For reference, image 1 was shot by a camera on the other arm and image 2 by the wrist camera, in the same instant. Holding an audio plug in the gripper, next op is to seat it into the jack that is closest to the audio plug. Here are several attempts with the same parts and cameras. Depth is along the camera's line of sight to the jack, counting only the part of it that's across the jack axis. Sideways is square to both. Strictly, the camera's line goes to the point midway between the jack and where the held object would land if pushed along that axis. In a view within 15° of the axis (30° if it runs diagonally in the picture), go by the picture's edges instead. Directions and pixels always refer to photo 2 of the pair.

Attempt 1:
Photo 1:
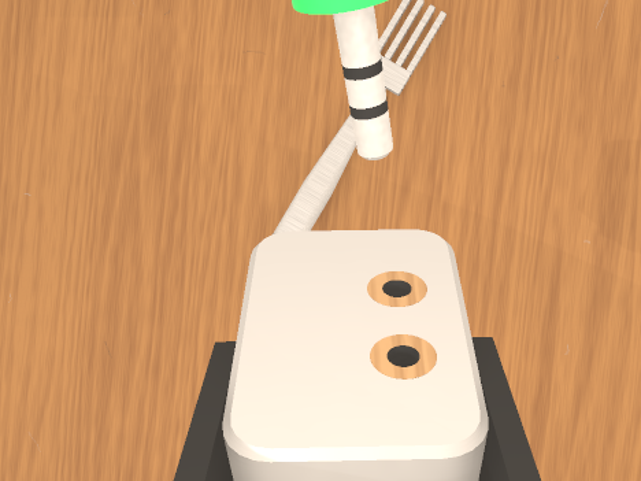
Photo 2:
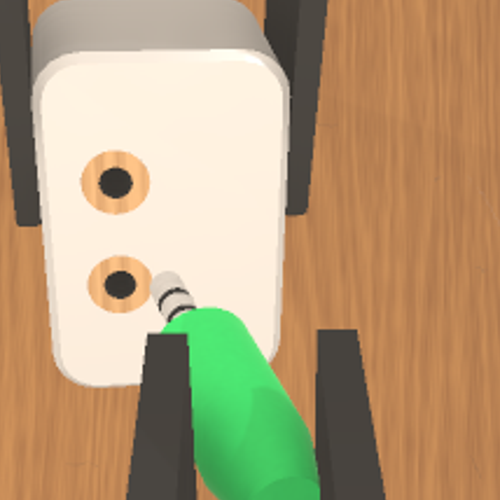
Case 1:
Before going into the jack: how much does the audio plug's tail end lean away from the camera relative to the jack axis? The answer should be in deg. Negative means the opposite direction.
1
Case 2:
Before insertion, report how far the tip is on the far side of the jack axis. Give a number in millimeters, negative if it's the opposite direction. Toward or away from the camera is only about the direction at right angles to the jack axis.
0.4
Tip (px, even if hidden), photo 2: (164, 283)
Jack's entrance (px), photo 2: (115, 182)
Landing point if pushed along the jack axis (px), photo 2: (145, 181)

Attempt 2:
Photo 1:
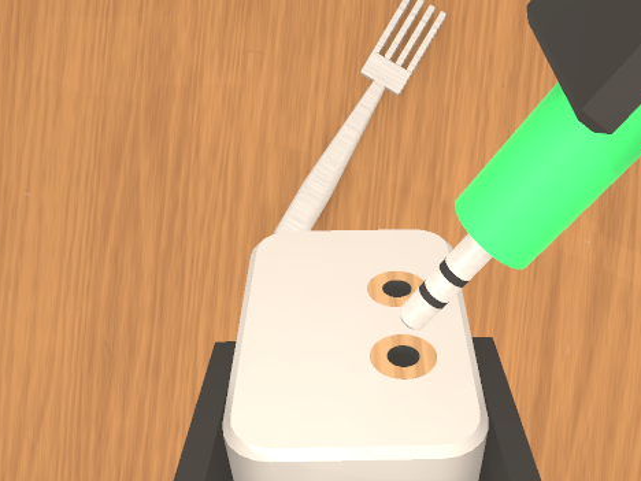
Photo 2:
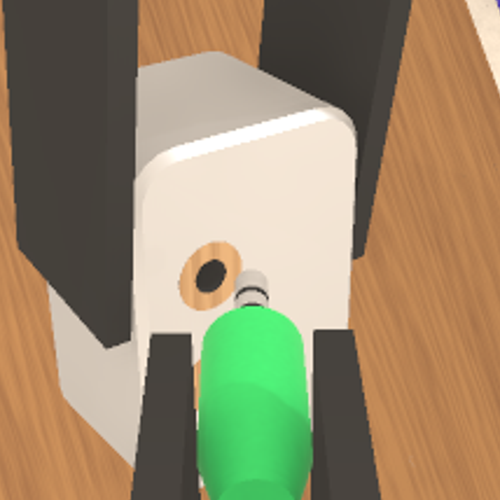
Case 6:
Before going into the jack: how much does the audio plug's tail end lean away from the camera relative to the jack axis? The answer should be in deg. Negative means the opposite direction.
-27
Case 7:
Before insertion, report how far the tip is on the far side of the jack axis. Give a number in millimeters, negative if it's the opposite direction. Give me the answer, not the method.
-2.3
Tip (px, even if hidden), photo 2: (251, 281)
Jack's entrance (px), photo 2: (210, 276)
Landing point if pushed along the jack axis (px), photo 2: (209, 252)
